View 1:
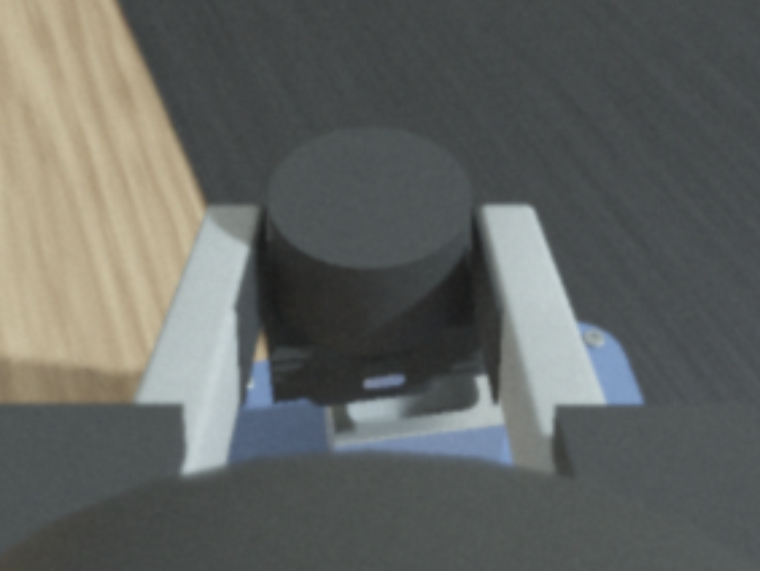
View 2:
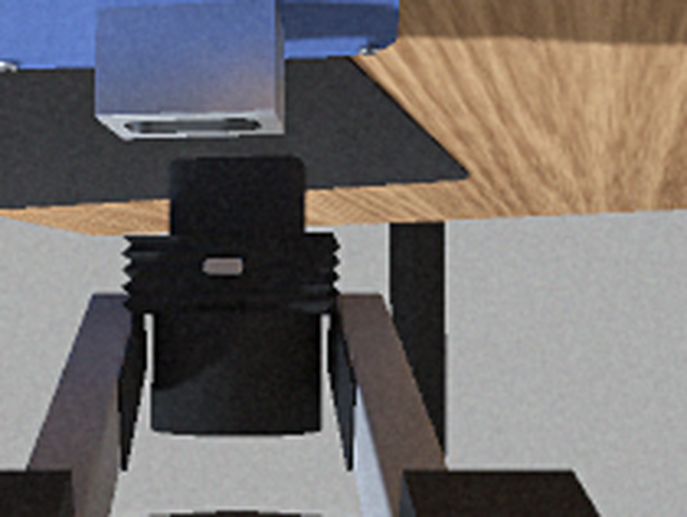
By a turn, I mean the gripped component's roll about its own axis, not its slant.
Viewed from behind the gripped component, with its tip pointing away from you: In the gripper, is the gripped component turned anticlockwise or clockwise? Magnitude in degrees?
9.1° anticlockwise

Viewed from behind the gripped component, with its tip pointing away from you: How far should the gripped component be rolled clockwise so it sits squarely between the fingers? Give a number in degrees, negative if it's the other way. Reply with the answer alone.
9.1

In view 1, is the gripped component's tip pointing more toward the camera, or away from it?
away
